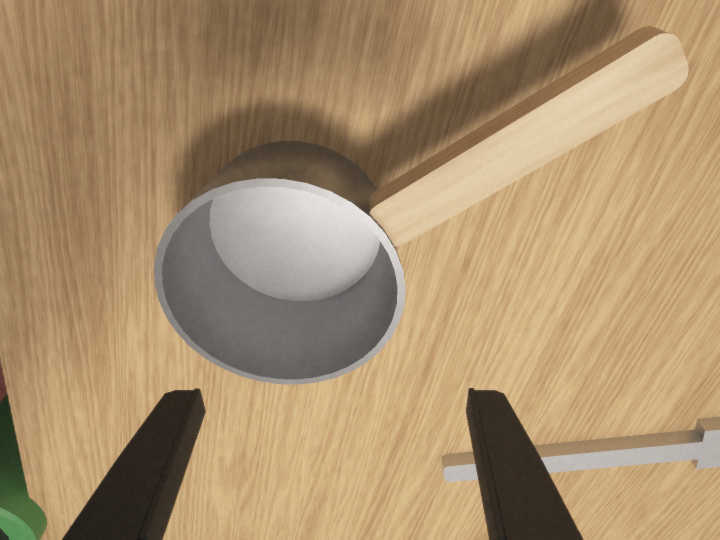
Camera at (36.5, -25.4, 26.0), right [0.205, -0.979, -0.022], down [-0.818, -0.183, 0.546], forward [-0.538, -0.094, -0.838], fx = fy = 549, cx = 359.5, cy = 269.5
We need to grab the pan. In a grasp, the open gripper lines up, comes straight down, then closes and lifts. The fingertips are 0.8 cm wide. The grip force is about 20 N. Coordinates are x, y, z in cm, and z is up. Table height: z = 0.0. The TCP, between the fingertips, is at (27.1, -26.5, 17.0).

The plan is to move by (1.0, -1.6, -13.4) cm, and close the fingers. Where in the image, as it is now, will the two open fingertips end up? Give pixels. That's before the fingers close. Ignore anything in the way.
(322, 156) and (464, 154)

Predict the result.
A finger hits the pan on the way in.

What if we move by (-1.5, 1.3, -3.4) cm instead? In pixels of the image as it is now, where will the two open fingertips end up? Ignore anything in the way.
(186, 342) and (392, 342)

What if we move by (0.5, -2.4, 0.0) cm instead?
(309, 402) and (574, 402)

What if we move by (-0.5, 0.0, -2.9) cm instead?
(229, 334) and (446, 333)

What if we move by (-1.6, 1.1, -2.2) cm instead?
(183, 372) and (401, 372)
